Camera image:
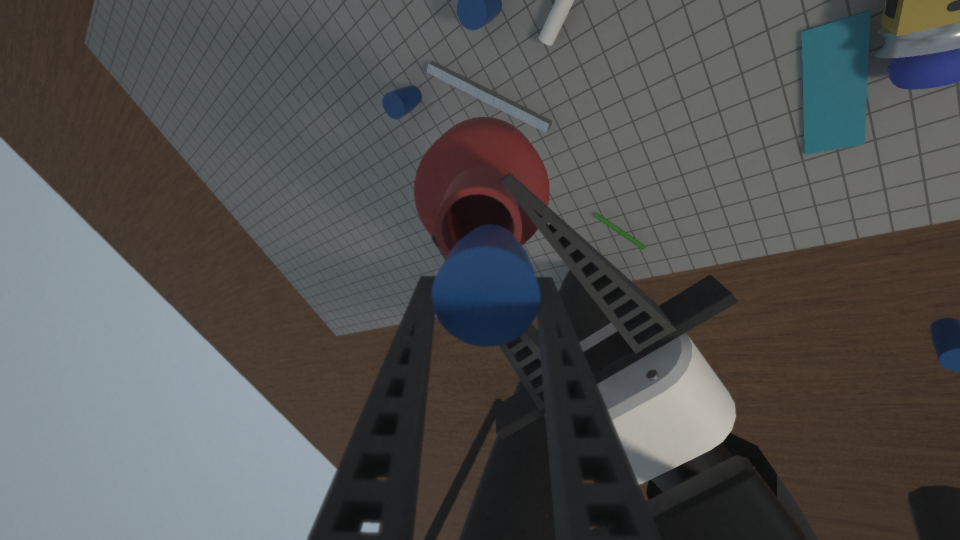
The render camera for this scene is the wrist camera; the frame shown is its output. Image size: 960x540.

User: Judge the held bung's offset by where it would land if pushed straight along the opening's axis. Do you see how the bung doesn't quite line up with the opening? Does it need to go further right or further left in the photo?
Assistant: It needs to go further left.

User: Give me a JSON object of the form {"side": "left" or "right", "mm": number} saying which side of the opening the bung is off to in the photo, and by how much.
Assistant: {"side": "right", "mm": 4.9}

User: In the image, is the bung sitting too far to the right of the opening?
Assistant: Yes

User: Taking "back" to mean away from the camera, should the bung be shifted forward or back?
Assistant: forward

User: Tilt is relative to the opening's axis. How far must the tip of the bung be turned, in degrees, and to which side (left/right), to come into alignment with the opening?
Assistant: 2 degrees, left

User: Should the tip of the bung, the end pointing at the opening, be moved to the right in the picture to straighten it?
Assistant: No

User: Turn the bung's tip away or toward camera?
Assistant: toward

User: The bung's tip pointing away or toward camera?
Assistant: away

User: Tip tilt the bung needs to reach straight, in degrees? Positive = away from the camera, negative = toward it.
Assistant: -4°
